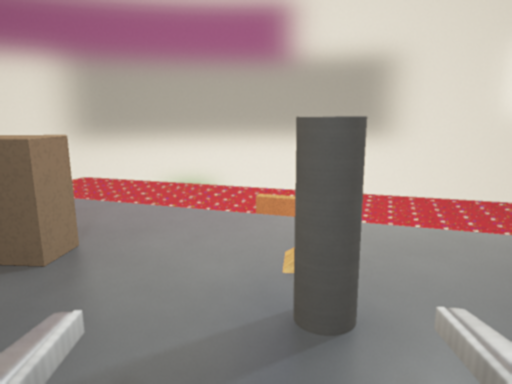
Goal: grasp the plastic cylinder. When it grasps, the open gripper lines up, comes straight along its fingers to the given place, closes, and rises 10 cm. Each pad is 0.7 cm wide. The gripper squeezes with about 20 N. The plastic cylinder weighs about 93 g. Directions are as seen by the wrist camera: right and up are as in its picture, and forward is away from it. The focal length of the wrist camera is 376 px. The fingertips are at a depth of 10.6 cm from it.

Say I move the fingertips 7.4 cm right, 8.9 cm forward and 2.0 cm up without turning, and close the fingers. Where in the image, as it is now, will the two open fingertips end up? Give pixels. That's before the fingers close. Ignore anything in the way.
[306, 222] and [496, 221]

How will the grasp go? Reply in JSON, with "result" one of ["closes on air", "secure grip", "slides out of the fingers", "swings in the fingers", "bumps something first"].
{"result": "bumps something first"}
